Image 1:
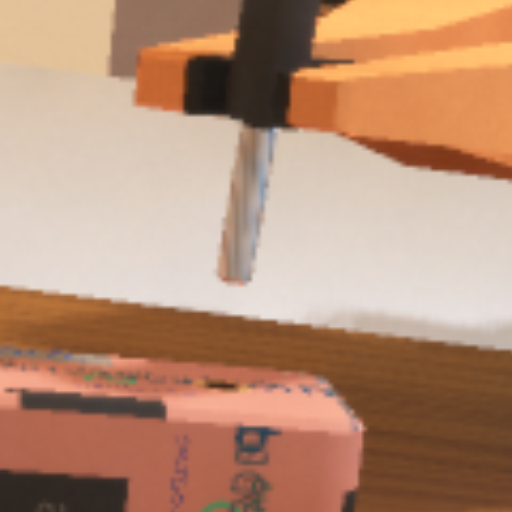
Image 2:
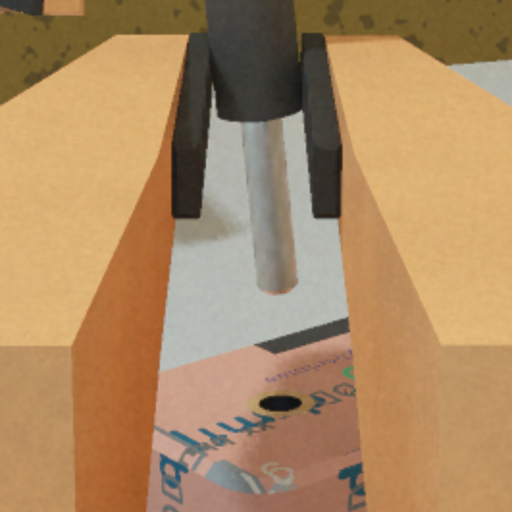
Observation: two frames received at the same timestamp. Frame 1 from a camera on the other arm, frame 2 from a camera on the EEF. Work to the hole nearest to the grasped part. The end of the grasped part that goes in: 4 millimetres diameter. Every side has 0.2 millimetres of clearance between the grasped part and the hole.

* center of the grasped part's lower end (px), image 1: (232, 281)
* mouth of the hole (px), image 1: (222, 386)
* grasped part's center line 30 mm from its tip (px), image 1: (279, 12)
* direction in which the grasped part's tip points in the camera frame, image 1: [-0.19, 0.96, 0.21]
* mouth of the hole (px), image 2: (280, 403)
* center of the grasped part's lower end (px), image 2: (278, 290)
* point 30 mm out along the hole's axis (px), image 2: (274, 107)
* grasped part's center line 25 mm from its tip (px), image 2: (253, 38)
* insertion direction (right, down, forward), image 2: [0.02, 0.97, 0.25]
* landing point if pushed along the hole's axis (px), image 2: (280, 403)
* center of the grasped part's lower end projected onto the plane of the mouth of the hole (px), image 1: (221, 386)
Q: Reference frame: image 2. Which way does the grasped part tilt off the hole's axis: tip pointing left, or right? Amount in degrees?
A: right, 4 deg
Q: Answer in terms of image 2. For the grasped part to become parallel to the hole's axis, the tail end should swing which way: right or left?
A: right
